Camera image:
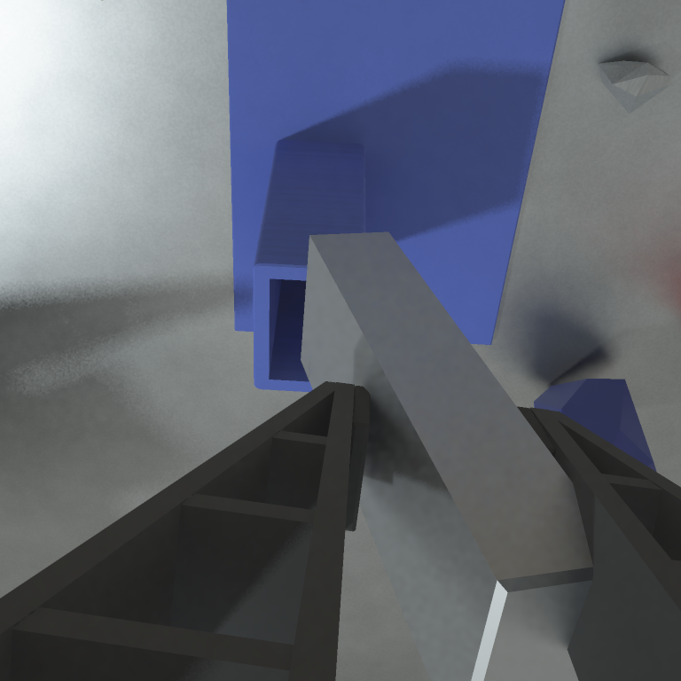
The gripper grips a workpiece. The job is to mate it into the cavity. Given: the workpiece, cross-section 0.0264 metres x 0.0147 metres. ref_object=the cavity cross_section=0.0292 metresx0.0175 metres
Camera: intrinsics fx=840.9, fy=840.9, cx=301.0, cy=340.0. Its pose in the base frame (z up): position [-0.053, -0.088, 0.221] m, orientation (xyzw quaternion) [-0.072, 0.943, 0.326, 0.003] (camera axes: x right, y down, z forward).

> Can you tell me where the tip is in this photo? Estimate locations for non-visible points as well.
(341, 295)
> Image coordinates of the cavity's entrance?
(307, 333)
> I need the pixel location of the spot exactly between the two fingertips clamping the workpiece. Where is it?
(434, 443)
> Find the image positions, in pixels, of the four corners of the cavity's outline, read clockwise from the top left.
(269, 278), (349, 283), (341, 383), (268, 379)
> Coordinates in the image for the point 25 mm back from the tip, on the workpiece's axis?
(381, 369)
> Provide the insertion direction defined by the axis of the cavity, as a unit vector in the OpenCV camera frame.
[0.05, -0.61, 0.79]
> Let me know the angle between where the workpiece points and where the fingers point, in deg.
27
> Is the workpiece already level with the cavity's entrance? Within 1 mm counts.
no
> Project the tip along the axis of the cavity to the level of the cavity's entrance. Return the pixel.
(343, 231)
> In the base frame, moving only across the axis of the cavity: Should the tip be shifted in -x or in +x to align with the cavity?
+x
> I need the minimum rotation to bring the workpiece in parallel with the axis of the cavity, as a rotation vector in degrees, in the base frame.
[-7, 15, 0]
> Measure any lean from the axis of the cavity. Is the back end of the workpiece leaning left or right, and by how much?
Right, 16°
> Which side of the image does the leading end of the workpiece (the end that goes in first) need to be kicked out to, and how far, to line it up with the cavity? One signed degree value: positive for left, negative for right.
-16°
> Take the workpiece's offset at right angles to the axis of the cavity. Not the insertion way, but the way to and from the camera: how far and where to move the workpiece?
27 mm farther from the camera
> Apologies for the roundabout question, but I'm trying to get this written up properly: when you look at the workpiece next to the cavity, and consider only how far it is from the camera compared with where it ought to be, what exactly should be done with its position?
Move it farther from the camera
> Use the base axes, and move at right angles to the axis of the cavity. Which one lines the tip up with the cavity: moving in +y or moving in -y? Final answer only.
+y
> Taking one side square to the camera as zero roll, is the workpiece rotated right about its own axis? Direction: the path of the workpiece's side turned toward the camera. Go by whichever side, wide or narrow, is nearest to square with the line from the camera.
yes
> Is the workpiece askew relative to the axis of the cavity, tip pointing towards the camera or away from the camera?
away
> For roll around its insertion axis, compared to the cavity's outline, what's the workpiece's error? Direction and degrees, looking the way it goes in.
Clockwise 2°
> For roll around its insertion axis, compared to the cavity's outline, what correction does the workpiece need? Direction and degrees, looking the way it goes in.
Counterclockwise 2°
